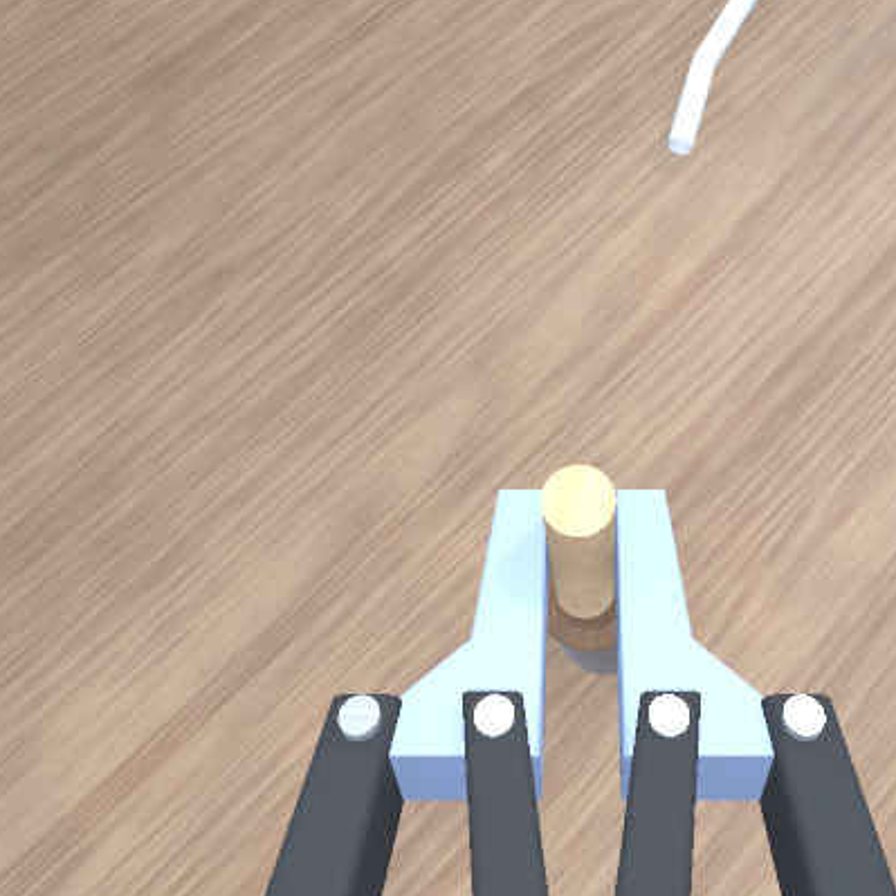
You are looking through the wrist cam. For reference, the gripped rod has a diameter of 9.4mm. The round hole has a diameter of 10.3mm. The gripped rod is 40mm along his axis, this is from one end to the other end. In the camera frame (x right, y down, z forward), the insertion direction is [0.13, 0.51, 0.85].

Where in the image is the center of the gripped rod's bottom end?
(585, 588)
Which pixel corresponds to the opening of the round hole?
(589, 591)
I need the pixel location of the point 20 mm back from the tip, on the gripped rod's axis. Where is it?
(582, 549)
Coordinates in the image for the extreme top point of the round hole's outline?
(589, 560)
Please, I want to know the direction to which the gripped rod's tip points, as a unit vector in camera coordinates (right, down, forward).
[0.02, 0.54, 0.84]
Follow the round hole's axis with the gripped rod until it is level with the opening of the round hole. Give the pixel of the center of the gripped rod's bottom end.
(589, 597)
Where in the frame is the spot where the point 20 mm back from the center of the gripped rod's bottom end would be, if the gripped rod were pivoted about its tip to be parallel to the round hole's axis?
(566, 554)
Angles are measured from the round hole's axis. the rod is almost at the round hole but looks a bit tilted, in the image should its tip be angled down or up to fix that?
its tip should be angled up.
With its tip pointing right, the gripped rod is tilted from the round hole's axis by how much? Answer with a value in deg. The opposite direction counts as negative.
-6
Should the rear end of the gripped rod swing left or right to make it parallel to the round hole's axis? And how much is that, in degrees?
6° left
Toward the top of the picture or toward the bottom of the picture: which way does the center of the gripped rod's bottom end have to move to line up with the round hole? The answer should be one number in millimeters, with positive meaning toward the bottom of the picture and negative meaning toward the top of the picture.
-0.9
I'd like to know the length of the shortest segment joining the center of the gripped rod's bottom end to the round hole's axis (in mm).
0.9
